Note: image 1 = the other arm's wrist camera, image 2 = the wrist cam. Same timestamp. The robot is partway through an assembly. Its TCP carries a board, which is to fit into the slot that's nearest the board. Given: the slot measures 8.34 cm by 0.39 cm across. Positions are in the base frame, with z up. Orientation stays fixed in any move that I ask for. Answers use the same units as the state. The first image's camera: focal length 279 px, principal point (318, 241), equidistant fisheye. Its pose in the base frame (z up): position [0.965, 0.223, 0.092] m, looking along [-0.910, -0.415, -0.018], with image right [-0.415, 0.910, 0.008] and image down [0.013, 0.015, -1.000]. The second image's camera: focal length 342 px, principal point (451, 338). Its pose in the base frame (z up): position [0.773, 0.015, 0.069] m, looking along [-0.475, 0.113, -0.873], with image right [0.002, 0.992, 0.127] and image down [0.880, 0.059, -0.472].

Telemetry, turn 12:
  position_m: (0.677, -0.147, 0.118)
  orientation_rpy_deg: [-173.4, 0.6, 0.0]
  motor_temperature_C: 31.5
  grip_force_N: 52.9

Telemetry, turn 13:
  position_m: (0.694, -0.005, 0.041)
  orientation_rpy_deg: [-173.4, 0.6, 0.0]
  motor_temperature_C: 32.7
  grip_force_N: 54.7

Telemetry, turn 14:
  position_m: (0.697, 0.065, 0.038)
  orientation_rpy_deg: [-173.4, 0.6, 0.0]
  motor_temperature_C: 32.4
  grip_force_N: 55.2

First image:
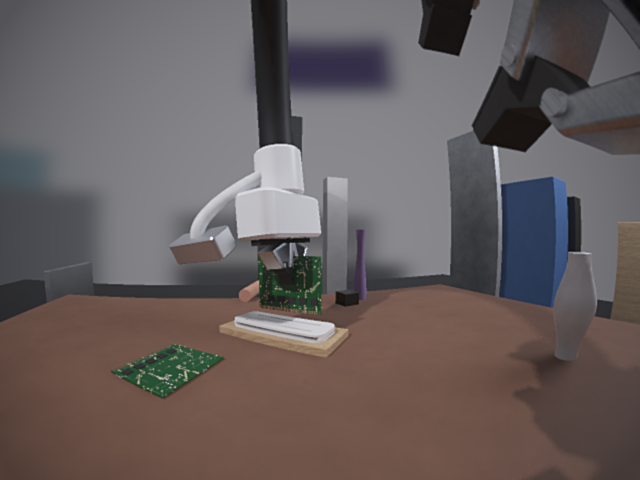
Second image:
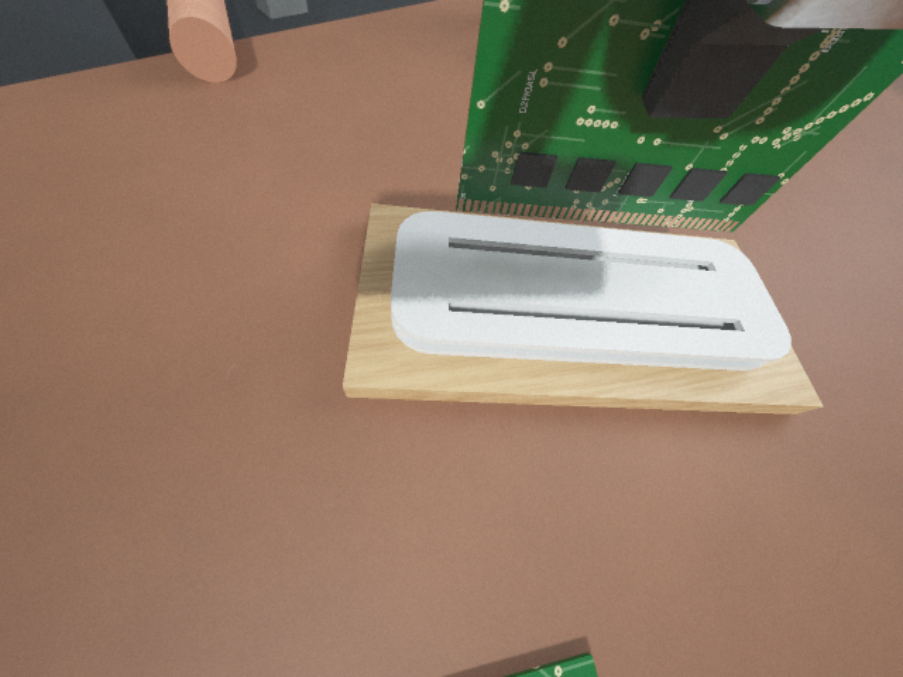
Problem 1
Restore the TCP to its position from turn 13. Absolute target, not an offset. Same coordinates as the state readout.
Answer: (0.694, -0.005, 0.041)
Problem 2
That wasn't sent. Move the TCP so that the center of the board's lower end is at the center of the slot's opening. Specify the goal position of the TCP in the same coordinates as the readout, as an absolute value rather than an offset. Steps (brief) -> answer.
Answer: Now at (0.697, 0.065, 0.038)
Move by (0.005, 0.000, -0.009)
x: 0.697 + 0.005 = 0.702
y: 0.065 + 0.000 = 0.065
z: 0.038 - 0.009 = 0.029
Final answer: (0.702, 0.065, 0.029)
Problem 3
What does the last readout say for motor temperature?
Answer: 32.4 C
